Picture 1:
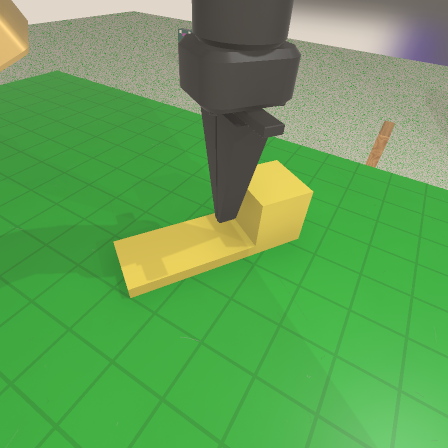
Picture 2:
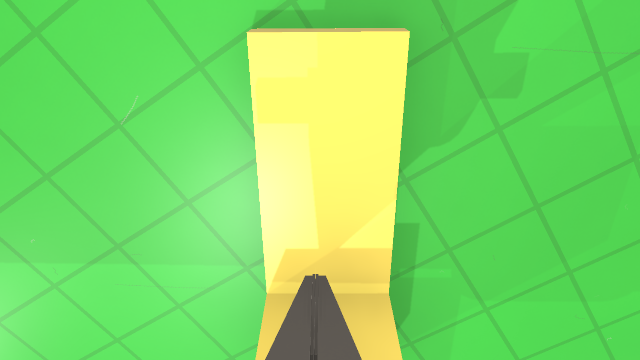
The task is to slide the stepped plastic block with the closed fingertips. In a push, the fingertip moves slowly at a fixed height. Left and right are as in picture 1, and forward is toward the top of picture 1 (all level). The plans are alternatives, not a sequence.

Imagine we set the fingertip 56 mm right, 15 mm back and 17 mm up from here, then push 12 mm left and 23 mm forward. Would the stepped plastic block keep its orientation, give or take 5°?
No.

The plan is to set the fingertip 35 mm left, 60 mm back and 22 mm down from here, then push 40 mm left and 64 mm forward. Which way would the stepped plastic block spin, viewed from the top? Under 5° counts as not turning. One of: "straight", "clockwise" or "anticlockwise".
clockwise

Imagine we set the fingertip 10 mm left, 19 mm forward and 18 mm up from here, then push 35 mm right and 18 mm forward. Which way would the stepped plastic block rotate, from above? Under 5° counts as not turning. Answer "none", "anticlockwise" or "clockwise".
clockwise
